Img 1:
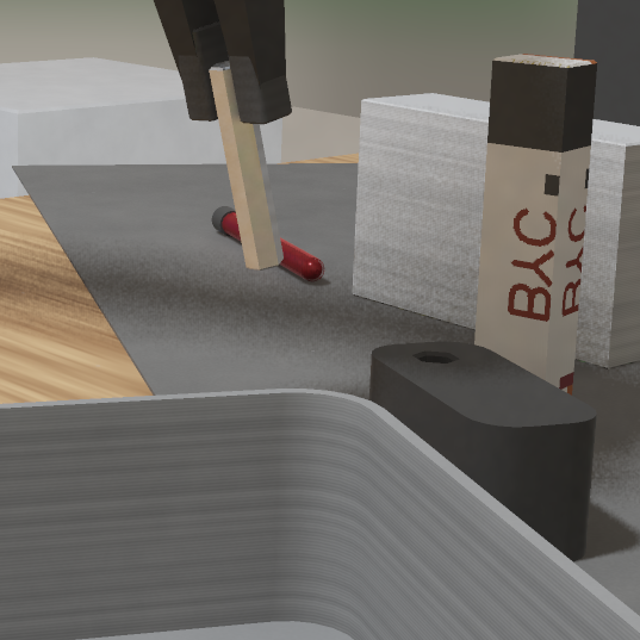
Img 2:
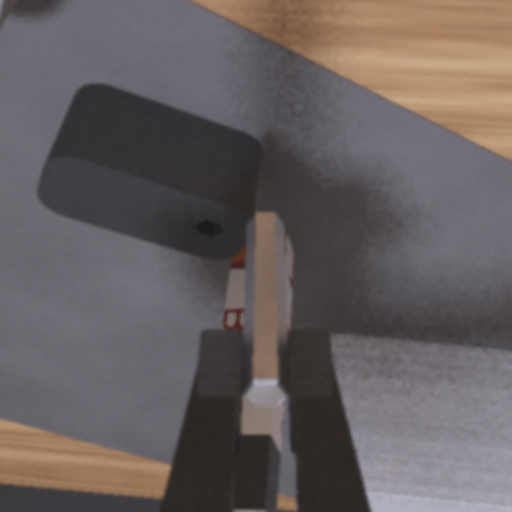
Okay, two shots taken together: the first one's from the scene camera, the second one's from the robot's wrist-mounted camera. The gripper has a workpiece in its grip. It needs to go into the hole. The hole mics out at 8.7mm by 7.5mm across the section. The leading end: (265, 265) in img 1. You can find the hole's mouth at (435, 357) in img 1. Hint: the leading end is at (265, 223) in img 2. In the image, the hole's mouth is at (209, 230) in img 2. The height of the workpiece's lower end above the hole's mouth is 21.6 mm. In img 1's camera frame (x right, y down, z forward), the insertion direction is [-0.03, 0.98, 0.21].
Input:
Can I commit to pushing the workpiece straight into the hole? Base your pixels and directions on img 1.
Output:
Not yet. Tilt the workpiece's back end 12° right and 5° to the far side, pivoting on its leading end. Twist it 23° clockwise, as seen from its back end. Move the workpiece 37.3 mm right and 12.8 mm to the far side. Then guide it straight in.
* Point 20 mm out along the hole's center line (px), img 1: (441, 267)
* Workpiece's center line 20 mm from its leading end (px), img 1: (248, 174)
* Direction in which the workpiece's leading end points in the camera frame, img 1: [0.18, 0.94, 0.28]
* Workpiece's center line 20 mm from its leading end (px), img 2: (265, 290)
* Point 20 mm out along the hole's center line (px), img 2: (198, 291)
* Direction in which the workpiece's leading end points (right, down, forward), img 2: [0.00, -0.56, 0.83]
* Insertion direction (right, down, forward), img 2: [0.09, -0.71, 0.69]
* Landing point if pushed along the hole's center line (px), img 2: (273, 152)
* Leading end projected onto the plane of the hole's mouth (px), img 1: (261, 364)
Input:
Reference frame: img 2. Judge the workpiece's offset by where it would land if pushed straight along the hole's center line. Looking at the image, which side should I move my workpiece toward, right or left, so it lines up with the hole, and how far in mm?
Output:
Left, 13.8 mm
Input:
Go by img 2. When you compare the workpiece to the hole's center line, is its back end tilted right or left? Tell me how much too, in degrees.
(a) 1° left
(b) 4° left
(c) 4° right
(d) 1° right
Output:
c
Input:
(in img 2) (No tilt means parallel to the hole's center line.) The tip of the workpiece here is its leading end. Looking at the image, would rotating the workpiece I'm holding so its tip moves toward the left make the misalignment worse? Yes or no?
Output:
Yes
